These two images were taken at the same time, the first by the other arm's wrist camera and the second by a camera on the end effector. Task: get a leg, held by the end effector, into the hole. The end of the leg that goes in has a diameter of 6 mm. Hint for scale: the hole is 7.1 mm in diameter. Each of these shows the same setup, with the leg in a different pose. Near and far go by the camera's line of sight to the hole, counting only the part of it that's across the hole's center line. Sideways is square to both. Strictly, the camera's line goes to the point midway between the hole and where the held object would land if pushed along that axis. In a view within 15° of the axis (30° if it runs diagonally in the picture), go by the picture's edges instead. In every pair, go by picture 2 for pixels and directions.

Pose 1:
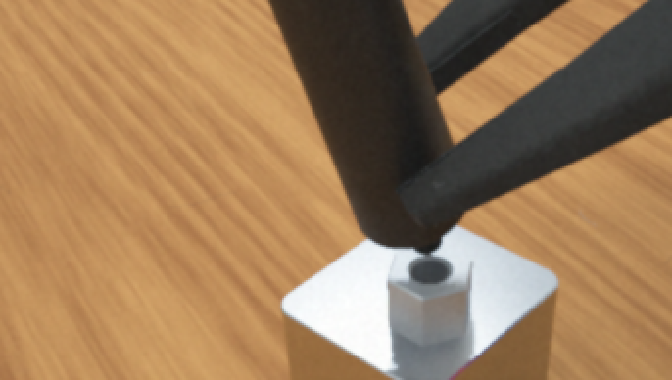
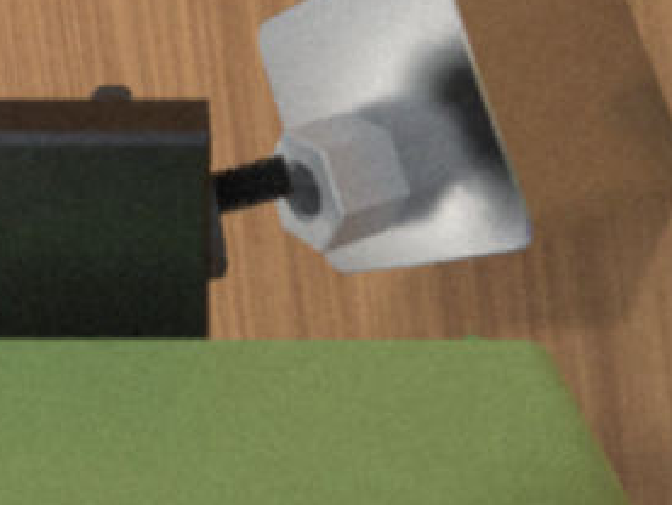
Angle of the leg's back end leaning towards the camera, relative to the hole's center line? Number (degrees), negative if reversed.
-20

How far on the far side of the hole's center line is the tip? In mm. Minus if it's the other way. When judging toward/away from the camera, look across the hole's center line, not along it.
-2.6

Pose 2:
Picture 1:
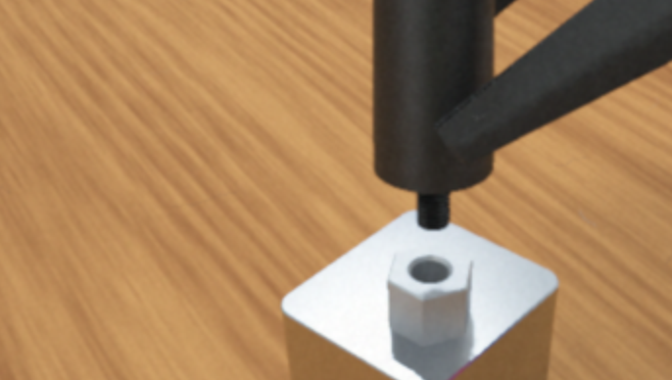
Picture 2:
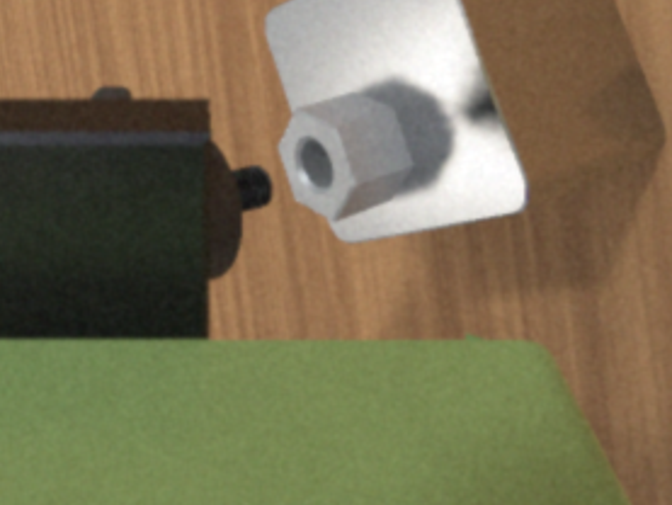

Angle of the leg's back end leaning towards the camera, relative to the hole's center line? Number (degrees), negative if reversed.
4

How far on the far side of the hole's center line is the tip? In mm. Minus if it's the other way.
-0.5

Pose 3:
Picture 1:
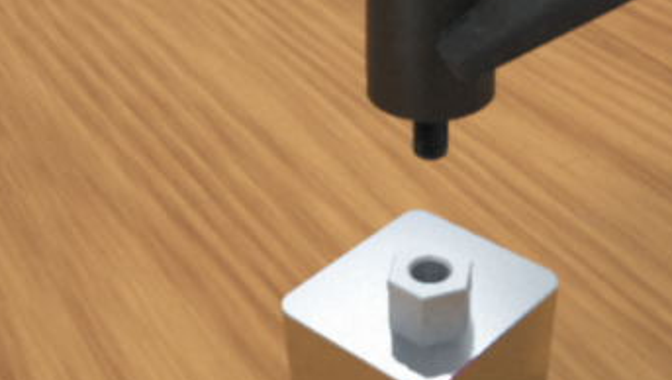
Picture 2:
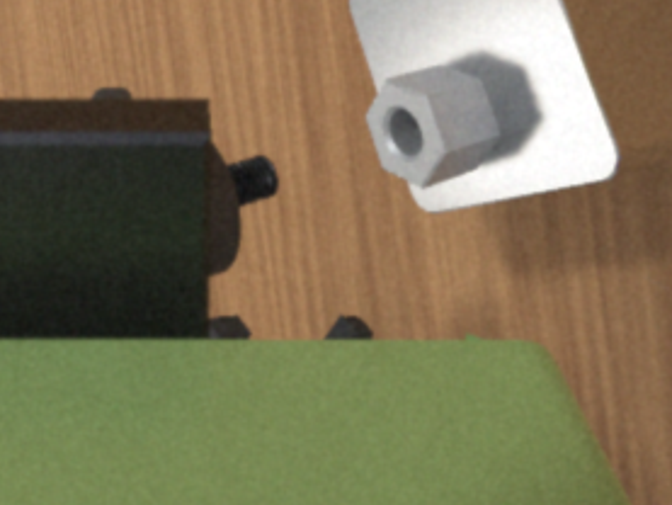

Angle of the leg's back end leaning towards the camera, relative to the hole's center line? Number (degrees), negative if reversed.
0

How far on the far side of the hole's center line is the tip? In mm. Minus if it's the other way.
0.1

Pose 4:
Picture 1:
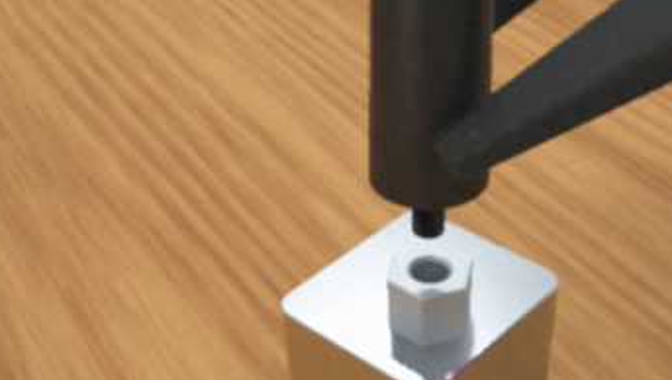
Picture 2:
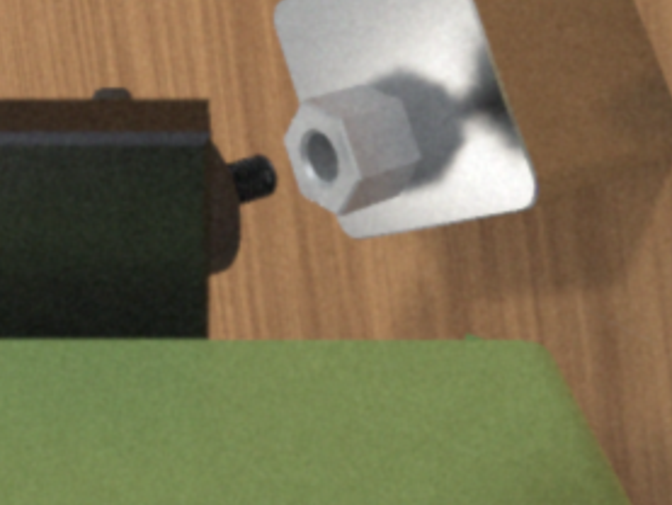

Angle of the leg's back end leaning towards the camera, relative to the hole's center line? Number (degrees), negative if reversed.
0

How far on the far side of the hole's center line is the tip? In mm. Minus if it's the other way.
0.5

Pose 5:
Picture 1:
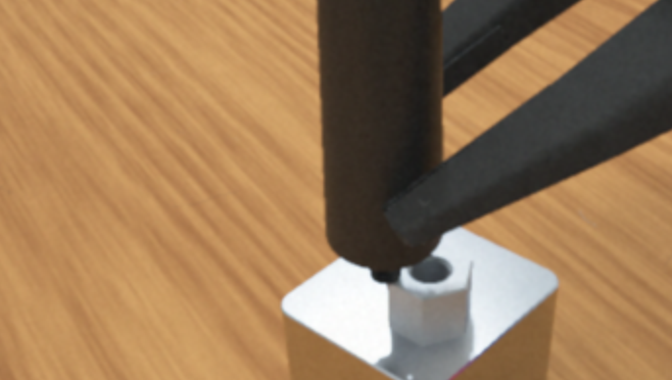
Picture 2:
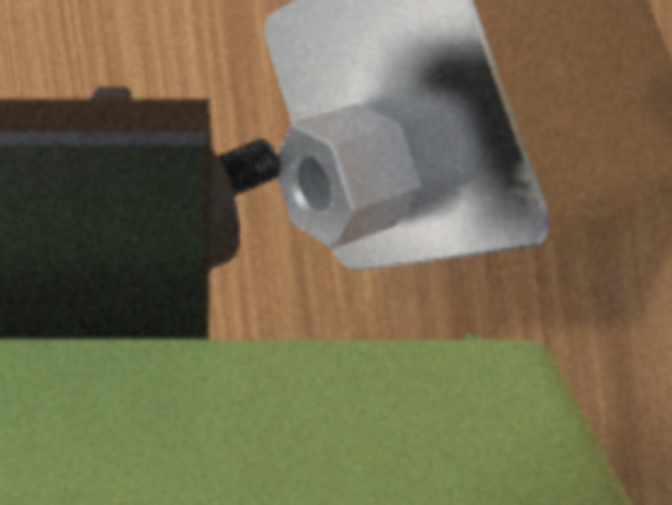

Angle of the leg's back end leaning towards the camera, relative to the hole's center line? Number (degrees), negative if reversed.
-6

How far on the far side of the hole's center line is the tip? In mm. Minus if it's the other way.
6.6

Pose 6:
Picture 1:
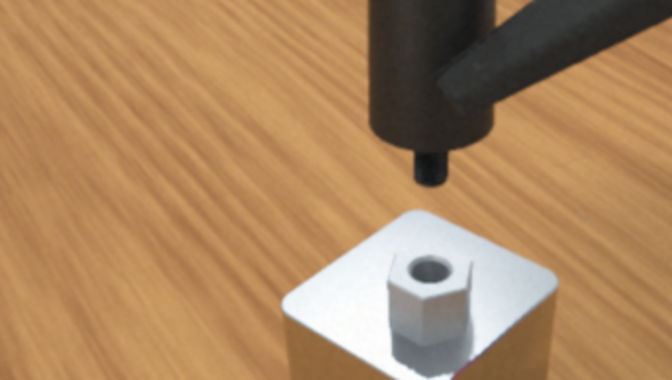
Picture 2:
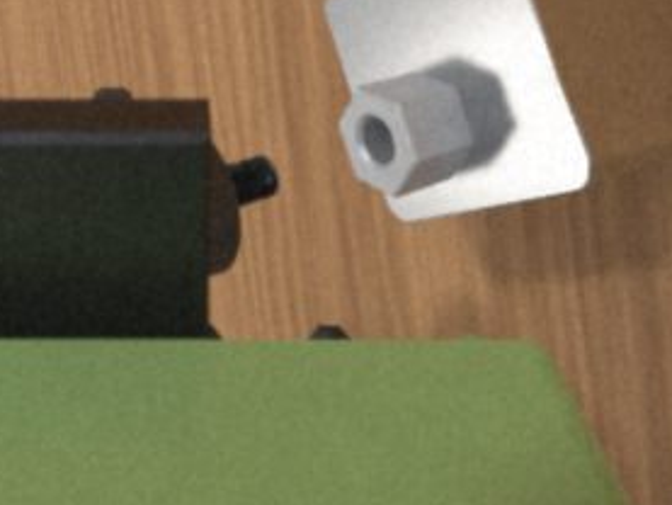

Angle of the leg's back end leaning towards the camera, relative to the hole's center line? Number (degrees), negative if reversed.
0

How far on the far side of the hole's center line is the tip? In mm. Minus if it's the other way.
0.0
